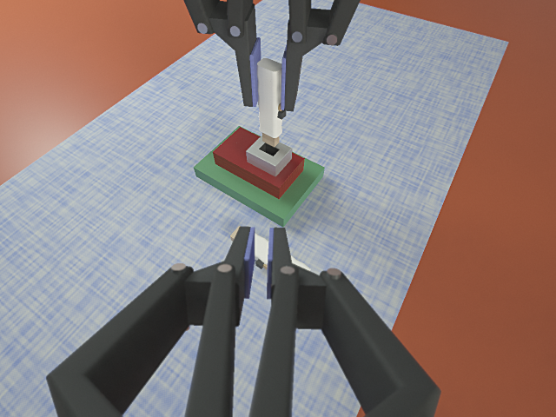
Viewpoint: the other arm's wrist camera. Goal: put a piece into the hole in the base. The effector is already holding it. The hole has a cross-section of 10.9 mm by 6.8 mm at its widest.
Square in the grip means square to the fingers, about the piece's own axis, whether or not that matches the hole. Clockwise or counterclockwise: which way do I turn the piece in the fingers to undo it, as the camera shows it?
counterclockwise
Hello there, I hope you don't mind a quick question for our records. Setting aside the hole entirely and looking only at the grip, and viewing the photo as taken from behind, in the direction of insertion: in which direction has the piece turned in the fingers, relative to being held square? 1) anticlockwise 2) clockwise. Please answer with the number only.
2
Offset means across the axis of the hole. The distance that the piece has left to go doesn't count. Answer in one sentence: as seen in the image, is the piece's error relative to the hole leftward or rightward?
Its error is rightward.
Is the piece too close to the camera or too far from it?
Too far
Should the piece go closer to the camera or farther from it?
Closer
